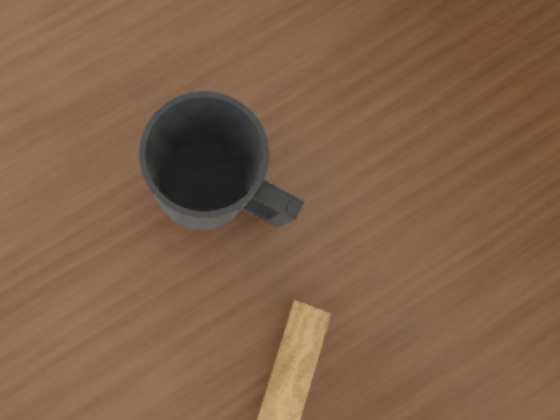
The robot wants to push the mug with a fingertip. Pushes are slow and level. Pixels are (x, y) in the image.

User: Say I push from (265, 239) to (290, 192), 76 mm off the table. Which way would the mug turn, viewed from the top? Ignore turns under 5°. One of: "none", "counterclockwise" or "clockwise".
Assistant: counterclockwise
